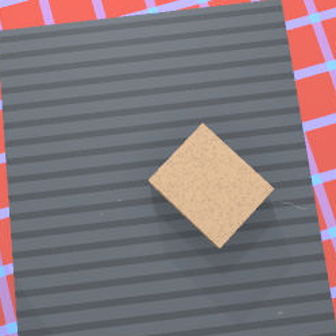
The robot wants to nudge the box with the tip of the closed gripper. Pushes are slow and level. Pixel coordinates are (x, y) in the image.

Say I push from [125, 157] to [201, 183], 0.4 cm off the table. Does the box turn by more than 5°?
No
